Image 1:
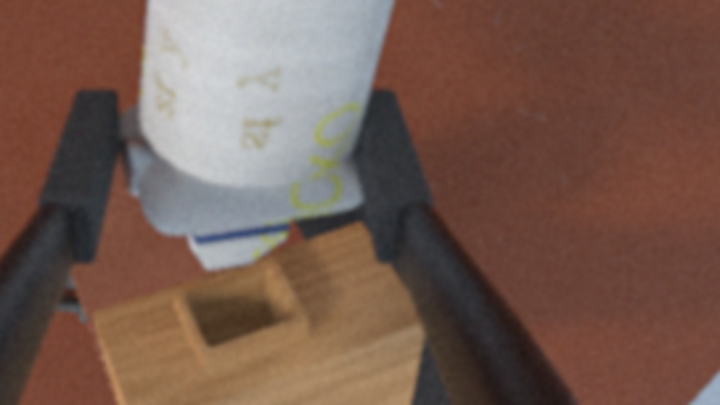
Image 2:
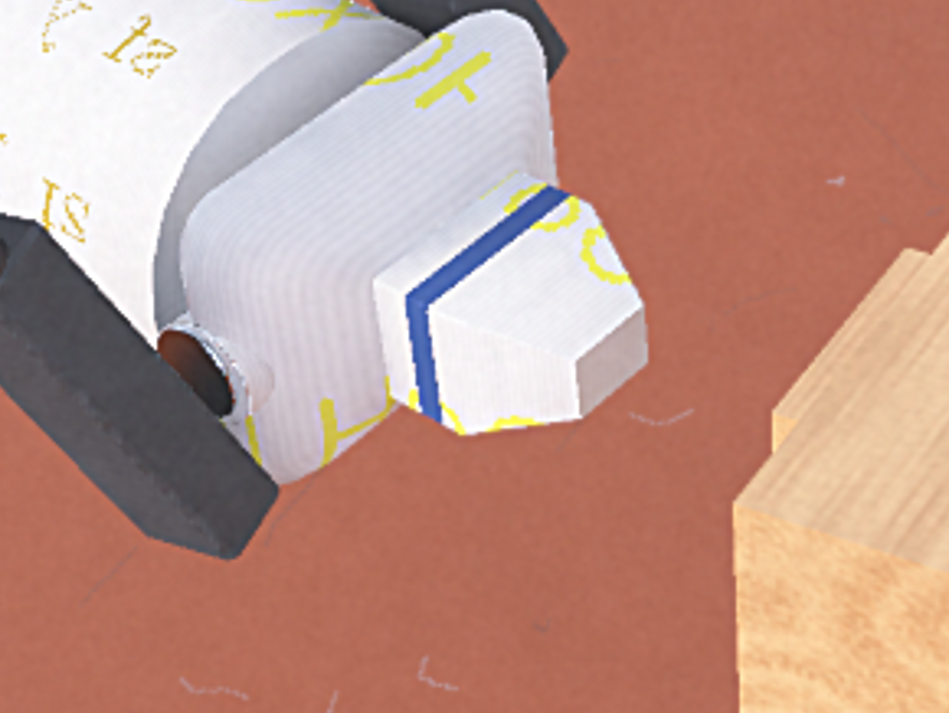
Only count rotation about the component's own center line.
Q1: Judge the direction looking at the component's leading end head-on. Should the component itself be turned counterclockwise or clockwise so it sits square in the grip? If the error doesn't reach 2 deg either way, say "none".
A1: counterclockwise

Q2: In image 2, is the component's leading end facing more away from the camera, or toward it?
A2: toward
